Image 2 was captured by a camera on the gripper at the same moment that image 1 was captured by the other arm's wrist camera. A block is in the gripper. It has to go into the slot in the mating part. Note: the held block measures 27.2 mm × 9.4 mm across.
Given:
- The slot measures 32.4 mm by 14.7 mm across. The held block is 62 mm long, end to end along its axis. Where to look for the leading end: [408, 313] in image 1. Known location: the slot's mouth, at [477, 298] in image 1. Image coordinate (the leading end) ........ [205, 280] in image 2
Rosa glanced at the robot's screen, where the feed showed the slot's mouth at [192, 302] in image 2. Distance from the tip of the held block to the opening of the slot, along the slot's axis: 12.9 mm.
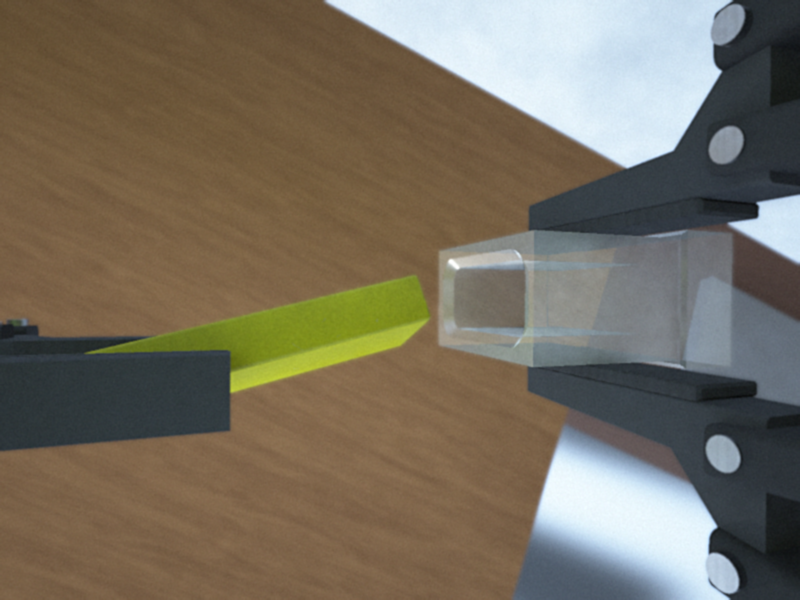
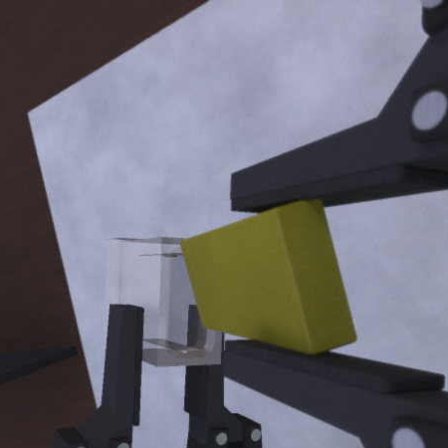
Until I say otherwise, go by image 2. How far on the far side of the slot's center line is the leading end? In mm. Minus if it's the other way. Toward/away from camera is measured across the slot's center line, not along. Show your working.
Image 2: leading end at [205, 280], slot at [192, 302]
Image 1: leading end at [408, 313], slot at [477, 298]
Let g be the gap along the axis, d the offset away from image 2's camera, and s the offset downward in image 2
s ≈ -7.2 mm
In image 2 it looks 3.0 mm out along the axis: 0.51 g + 0.86 d + 0.04 s = 3.0
In image 1 it looks 14.9 mm out along the axis: 0.89 g - 0.03 d - 0.46 s = 14.9
Solving: g = 12.9 mm, d = -3.8 mm
=> -3.8

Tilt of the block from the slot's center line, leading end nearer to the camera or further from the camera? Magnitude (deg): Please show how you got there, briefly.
If it were straight, the block would be seen about 32° from end-on
It's seen about 18° from end-on
Its tail end leans 32 - 18 = 14° nearer to the camera, so its leading end points further from the camera
=> 14° further

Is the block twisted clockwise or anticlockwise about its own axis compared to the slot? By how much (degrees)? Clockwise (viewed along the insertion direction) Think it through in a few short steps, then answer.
Across its leading end, its midline runs from [193, 238] to [216, 322]
Matched to the slot, that would run from [206, 237] to [204, 324]
So it's rolled about 17° anticlockwise
=> 17° anticlockwise

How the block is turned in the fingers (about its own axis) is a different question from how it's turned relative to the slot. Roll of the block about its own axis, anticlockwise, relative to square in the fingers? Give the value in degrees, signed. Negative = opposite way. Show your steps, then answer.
Across its leading end, its midline runs from [193, 238] to [216, 322]
Square in the fingers, that would run from [206, 237] to [204, 324]
So it's rolled about 17° anticlockwise
=> 17

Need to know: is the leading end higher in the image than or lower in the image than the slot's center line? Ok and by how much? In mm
7.2 mm higher

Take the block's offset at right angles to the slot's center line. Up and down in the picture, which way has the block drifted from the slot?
Up

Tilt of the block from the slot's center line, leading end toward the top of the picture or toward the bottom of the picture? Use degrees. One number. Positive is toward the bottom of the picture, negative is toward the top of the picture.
1

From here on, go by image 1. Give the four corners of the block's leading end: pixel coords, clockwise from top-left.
[417, 276], [430, 316], [401, 343], [391, 310]

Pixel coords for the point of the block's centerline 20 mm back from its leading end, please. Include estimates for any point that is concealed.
[319, 336]

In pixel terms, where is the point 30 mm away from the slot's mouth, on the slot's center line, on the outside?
[339, 297]

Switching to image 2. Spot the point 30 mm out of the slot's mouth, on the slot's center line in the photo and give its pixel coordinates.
[248, 310]

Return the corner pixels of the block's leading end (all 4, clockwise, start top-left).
[180, 242], [206, 235], [229, 318], [203, 326]

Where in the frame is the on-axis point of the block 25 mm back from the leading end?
[237, 279]

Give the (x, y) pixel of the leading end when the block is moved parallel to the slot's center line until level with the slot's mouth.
[183, 279]

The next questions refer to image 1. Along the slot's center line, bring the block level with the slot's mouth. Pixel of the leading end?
[462, 313]
